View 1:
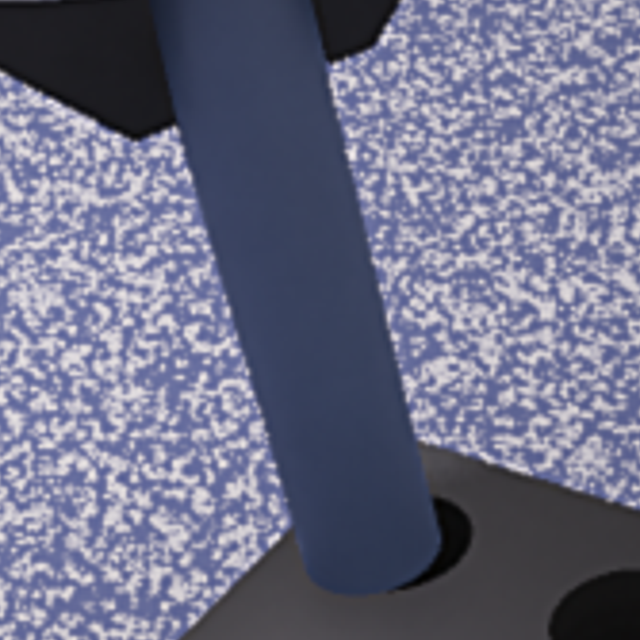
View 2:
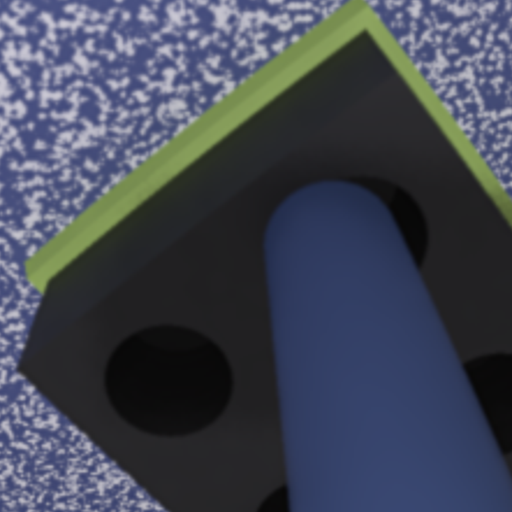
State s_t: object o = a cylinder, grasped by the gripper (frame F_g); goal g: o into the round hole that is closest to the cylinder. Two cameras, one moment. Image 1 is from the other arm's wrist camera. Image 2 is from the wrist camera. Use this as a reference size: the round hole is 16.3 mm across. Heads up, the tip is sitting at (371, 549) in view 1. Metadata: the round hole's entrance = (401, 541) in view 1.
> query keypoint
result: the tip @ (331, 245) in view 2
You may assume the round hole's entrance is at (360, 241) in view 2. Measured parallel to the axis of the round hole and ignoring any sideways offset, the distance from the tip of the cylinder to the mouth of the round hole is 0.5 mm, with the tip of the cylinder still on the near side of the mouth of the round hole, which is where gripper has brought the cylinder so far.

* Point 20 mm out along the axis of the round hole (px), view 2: (385, 319)
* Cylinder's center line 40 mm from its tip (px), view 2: (379, 420)
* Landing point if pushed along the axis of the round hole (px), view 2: (331, 243)
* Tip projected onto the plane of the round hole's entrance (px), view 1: (372, 552)

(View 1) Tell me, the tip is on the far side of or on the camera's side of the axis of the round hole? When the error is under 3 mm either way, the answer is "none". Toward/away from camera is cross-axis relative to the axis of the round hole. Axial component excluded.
none

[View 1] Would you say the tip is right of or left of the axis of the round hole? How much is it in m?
Left, 0.003 m

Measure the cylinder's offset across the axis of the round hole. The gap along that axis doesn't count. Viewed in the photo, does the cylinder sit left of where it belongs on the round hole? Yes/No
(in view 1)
Yes

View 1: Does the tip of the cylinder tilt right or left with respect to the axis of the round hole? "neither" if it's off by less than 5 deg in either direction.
neither

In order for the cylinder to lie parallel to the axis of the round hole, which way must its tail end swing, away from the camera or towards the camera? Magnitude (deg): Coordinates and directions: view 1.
Towards, 2 deg

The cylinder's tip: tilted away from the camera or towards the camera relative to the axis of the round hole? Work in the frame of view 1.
Towards
